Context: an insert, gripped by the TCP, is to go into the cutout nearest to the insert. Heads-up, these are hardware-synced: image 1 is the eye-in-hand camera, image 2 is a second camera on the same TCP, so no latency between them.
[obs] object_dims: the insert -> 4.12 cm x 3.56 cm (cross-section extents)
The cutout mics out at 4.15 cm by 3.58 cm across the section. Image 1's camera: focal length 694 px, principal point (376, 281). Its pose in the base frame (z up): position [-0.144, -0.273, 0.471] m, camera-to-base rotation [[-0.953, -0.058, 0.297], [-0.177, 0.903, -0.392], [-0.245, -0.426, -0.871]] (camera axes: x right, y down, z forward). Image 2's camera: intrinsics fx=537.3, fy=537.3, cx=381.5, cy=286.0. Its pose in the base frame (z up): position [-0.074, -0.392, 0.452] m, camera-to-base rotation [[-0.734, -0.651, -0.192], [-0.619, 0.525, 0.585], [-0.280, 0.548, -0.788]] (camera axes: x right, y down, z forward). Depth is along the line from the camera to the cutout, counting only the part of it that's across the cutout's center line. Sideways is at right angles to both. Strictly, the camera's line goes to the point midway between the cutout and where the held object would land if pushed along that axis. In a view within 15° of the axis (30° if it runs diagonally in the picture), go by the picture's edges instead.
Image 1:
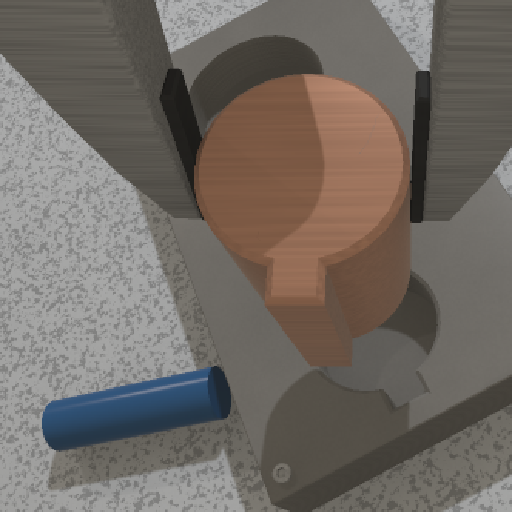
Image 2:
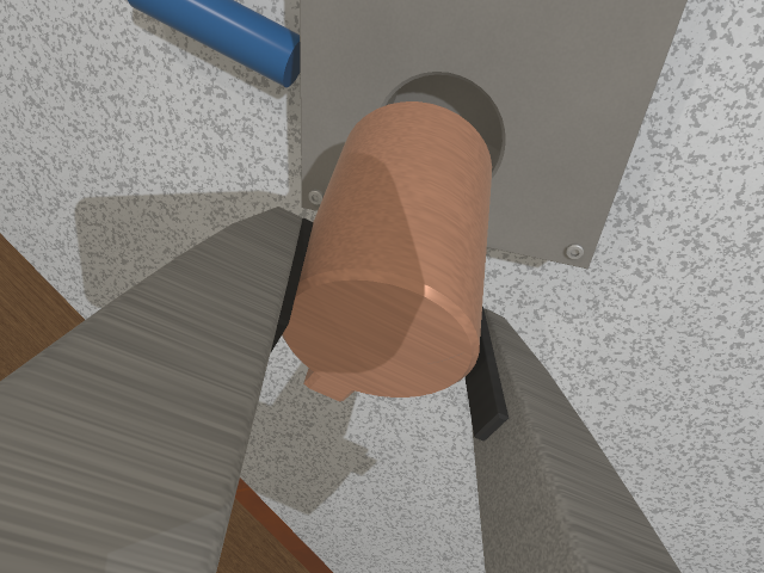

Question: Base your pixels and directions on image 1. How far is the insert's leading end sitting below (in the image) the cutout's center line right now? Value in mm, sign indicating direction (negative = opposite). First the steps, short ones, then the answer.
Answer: Leading end at (334, 268), cutout at (370, 324)
Gap along the axis ≈ 28.4 mm
Pushed straight in, it lands at (366, 314)
Its miss has a component of 10.4 px up in the image
Scale that way ≈ 3.43 px/mm
Offset = 10.4 / 3.43 = 3.0 mm
Final answer: -3.0
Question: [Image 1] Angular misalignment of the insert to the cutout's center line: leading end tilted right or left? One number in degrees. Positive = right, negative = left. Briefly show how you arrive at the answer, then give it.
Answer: Leading end at (334, 268)
50 mm back along its center line: (302, 171)
If it were straight, that would be at (247, 139)
The difference has a component of 55.0 px right
At about 5.64 px/mm, that's 55.0 / 5.64 = 9.8 mm
Its tail end leans asin(9.8 / 50) = 11° that way, so its leading end points left
Final answer: -11
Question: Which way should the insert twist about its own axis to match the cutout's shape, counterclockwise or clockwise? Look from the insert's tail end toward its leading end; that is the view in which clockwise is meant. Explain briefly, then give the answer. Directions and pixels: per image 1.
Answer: Across its leading end, its midline runs from (265, 268) to (405, 268)
Matched to the cutout, that would run from (270, 298) to (397, 238)
So it's rolled about 27° clockwise
Final answer: Counterclockwise
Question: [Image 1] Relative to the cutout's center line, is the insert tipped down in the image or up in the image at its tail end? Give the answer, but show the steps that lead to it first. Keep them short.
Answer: Leading end at (334, 268)
50 mm back along its center line: (302, 171)
If it were straight, that would be at (247, 139)
The difference has a component of 35.4 px down in the image
At about 4.87 px/mm, that's 35.4 / 4.87 = 7.3 mm
Its tail end leans asin(7.3 / 50) = 8° that way, so its leading end points up in the image
Final answer: Down
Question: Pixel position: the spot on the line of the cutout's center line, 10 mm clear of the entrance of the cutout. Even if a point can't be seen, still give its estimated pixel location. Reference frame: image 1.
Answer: (360, 310)
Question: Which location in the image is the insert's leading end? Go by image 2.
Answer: (416, 168)
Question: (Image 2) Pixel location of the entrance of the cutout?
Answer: (437, 141)
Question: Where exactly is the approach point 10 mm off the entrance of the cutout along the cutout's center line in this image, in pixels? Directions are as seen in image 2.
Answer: (430, 154)
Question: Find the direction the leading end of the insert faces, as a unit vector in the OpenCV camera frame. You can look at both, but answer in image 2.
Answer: [0.18, -0.73, 0.66]
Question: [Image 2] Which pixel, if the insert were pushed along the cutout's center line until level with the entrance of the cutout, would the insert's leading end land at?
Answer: (439, 130)
